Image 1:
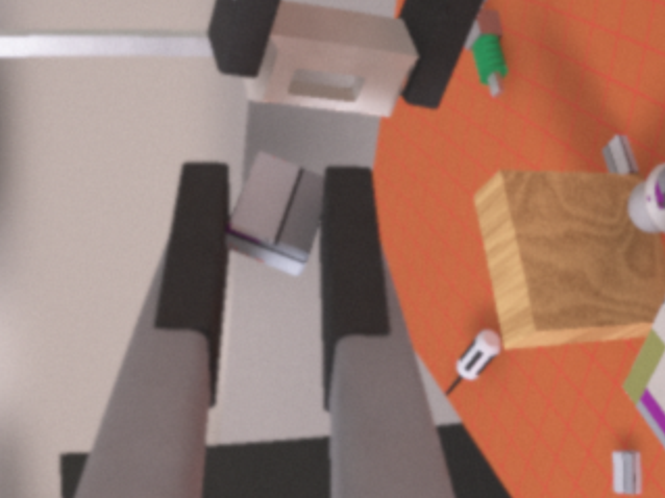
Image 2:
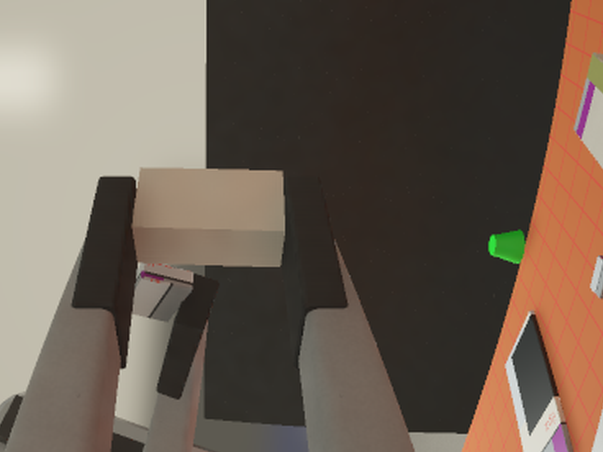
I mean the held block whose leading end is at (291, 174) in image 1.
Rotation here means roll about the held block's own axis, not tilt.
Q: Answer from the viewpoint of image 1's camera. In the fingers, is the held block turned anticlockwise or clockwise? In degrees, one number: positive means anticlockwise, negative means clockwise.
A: -15

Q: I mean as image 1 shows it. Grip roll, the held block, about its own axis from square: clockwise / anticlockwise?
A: Clockwise

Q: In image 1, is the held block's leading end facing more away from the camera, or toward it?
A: Away

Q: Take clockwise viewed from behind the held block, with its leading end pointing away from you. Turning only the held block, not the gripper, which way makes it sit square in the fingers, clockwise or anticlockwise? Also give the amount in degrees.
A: 15 degrees anticlockwise
